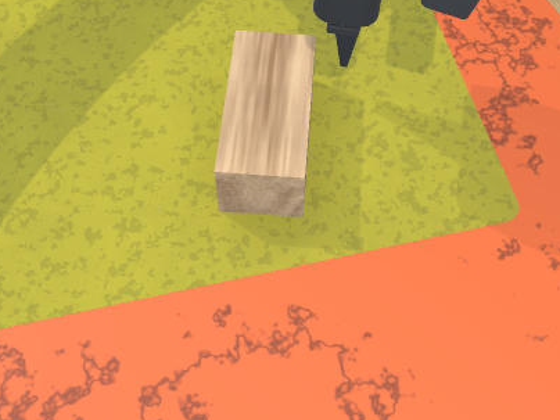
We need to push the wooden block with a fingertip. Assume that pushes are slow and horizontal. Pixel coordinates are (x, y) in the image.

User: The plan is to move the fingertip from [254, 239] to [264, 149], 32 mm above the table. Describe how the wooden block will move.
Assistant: It slides along with almost no turn.
